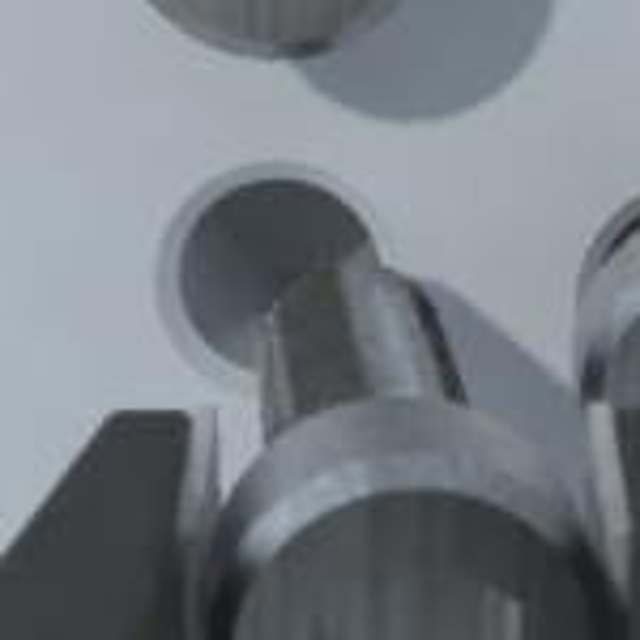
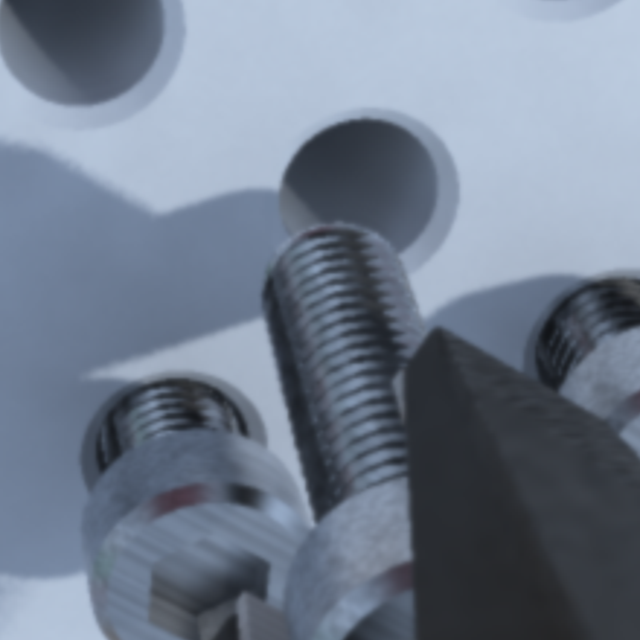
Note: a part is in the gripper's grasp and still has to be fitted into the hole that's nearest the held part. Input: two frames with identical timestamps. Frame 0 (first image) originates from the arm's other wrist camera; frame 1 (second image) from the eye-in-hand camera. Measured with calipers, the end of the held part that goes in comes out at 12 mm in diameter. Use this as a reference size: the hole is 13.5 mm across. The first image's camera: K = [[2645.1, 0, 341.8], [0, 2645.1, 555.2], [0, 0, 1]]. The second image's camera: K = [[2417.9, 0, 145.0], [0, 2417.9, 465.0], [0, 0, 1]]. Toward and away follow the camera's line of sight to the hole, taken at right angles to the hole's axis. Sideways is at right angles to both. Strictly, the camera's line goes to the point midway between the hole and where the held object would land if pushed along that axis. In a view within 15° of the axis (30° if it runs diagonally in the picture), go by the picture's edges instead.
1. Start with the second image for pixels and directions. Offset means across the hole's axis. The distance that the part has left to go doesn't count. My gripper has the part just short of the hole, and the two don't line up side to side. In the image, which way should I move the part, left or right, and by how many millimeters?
Right, 5 mm
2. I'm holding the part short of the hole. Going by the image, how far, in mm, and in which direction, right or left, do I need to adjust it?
5 mm, right
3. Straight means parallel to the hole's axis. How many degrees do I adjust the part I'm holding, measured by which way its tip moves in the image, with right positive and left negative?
-3°
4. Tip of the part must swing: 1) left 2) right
1
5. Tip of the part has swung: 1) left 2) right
2
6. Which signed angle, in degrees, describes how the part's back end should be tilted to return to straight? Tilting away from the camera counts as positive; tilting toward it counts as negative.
-3°
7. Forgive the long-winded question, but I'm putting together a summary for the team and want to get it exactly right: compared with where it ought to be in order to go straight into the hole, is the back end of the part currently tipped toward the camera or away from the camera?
Away
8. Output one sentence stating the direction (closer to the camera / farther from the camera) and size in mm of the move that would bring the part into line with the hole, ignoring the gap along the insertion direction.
Move it 1 mm closer to the camera.
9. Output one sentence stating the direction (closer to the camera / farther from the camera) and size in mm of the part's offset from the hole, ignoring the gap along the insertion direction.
The part is 1 mm farther from the camera.
